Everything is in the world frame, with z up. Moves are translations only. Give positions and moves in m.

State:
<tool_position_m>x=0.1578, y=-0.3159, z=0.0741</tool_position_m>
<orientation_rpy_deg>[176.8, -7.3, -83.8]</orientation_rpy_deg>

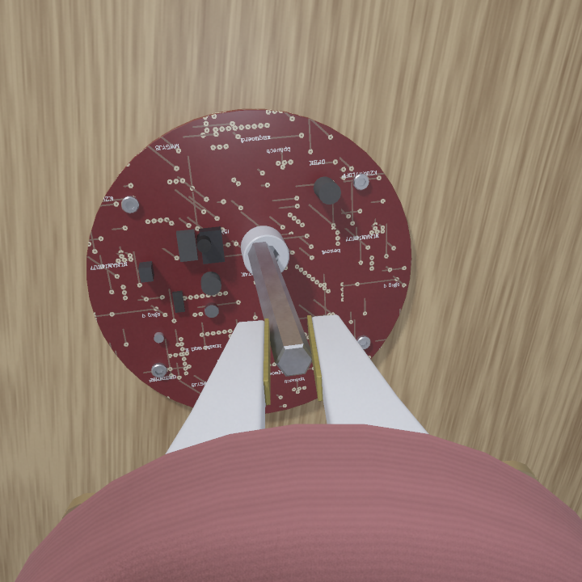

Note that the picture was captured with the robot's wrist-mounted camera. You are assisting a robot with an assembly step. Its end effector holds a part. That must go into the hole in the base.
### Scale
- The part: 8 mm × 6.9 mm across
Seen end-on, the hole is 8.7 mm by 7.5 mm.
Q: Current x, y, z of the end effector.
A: x=0.1578, y=-0.3159, z=0.0741
